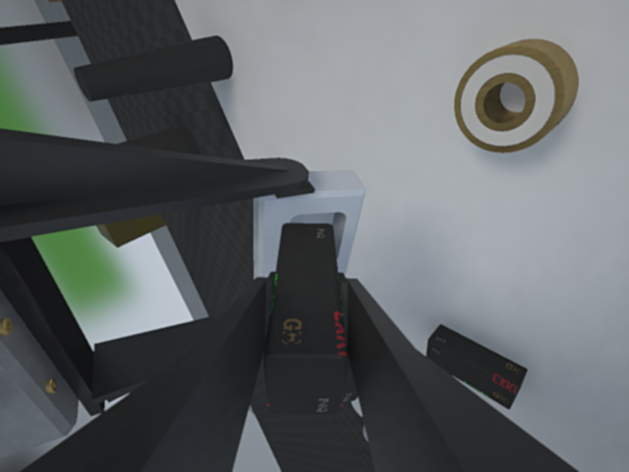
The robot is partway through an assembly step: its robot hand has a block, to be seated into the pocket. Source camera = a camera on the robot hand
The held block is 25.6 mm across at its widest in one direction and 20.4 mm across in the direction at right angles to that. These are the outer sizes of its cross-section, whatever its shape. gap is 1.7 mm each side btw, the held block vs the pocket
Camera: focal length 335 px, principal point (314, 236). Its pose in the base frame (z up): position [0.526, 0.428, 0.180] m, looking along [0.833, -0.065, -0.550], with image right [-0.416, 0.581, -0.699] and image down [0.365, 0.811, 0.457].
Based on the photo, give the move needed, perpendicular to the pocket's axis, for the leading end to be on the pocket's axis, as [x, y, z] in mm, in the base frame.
[-1.3, 1.9, -3.9]
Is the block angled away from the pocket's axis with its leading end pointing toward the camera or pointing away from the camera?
Away
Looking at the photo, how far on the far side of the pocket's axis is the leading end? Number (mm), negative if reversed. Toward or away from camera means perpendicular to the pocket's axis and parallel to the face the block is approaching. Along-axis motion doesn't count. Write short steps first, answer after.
Leading end at (307, 249), pocket at (315, 241)
Gap along the axis ≈ 3.8 mm
Pushed straight in, it lands at (305, 243)
Its miss has a component of 2.2 px toward the camera
Scale that way ≈ 1.73 px/mm
Offset = 2.2 / 1.73 = 1.3 mm
Answer: -1.3
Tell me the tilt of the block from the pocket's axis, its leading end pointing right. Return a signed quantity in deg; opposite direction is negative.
12
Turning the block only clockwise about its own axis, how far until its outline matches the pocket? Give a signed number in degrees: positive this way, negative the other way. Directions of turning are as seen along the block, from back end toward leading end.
4
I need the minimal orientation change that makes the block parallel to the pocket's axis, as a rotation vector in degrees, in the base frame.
[-14, -5, -6]
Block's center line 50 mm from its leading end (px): (305, 351)
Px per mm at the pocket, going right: 2.4
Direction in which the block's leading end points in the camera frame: [-0.01, -0.55, 0.84]
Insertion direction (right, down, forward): [-0.26, -0.63, 0.73]
